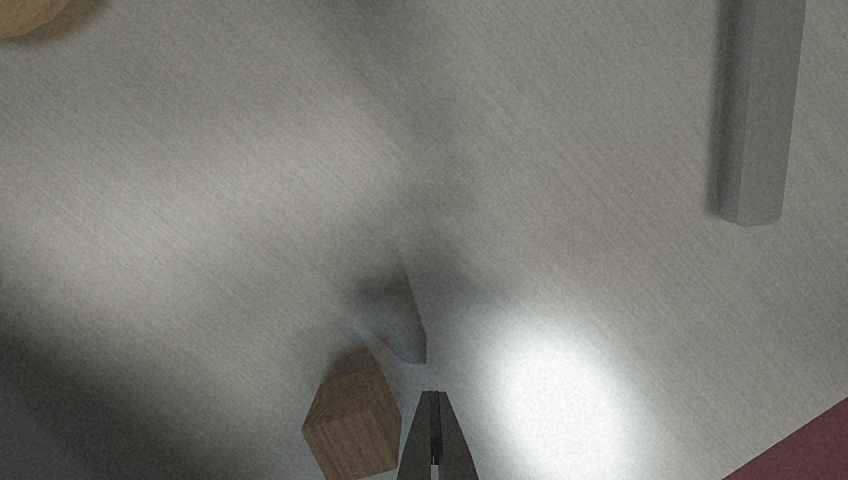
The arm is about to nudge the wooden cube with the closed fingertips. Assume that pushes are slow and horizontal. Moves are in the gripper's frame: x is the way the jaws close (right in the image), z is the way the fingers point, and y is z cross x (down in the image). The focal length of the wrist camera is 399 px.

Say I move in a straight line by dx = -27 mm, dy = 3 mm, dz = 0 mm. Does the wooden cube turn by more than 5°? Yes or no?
Yes

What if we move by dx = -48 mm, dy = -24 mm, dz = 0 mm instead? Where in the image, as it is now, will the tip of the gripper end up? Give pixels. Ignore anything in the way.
(312, 345)
